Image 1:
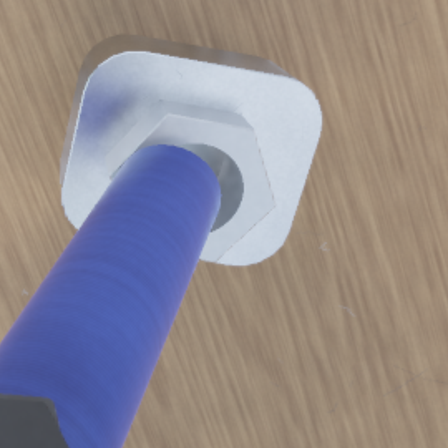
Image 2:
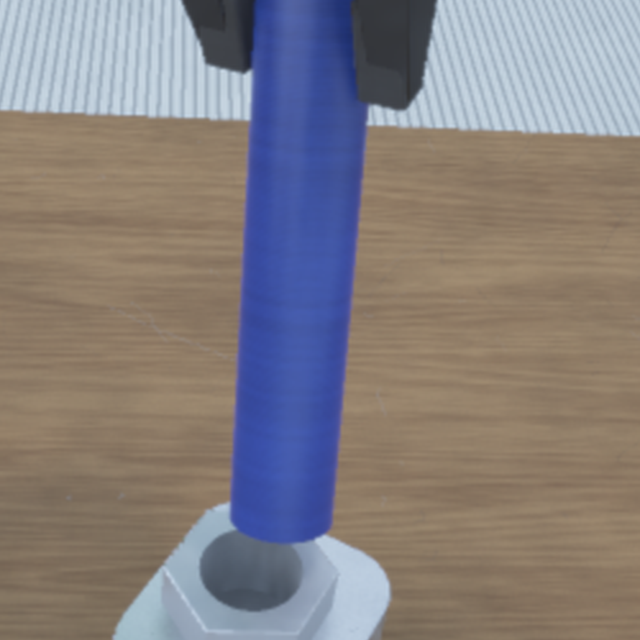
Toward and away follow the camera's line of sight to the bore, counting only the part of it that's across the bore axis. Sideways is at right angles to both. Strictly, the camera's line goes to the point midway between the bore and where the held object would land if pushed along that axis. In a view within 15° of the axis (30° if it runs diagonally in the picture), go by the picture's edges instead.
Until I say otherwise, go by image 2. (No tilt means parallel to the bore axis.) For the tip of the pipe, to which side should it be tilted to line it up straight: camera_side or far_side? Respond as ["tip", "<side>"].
["tip", "far_side"]

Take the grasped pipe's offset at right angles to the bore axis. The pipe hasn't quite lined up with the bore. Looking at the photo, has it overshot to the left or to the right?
It has overshot to the right.

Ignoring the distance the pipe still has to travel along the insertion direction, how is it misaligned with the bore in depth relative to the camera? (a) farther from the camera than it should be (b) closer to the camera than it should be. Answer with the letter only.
a

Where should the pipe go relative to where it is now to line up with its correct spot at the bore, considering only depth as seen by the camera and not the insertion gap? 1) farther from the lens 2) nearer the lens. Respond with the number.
2

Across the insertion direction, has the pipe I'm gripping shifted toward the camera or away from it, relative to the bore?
It has shifted away from the camera.

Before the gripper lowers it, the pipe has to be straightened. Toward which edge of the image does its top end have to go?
Right

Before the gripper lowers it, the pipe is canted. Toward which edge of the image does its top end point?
Left
